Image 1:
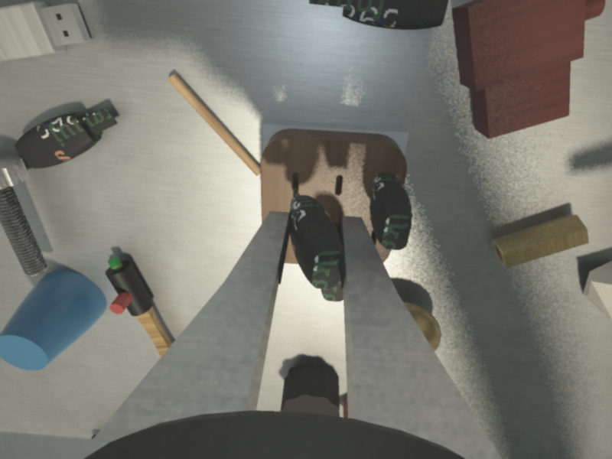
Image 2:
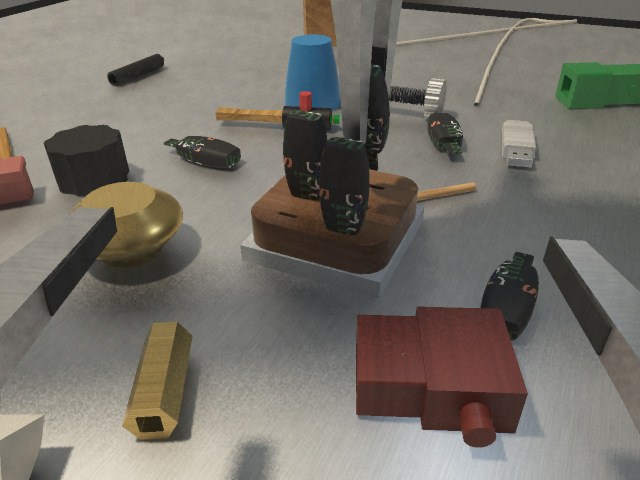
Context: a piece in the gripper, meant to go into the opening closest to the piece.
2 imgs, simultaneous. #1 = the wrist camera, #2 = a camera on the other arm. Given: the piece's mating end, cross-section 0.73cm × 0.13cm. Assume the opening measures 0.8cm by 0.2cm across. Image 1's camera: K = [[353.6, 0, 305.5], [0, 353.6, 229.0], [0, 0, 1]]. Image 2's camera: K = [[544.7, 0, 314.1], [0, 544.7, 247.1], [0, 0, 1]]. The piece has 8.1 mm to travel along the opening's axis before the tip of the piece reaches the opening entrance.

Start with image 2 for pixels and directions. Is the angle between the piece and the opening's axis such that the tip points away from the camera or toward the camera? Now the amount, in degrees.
away, 15°
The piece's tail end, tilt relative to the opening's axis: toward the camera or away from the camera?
toward
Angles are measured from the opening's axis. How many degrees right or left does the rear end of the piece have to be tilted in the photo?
5° right.
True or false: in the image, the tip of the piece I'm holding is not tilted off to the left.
True
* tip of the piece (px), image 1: [294, 196]
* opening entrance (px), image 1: [295, 182]
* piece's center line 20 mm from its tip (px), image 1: [306, 223]
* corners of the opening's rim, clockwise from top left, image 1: [293, 172], [298, 173], [297, 192], [292, 191]
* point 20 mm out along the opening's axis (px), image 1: [291, 205]
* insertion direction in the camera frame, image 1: [0.06, -0.51, 0.86]
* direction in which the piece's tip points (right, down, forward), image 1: [-0.22, -0.51, 0.83]
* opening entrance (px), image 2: [374, 186]
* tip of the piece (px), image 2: [369, 168]
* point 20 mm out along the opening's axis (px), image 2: [376, 141]
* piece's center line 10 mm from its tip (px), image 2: [368, 149]
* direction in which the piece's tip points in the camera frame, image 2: [0.14, 0.64, 0.76]
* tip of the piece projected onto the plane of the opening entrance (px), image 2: [369, 185]
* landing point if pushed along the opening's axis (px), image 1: [296, 188]
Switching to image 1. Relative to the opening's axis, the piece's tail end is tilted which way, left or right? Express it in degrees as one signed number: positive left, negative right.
-16
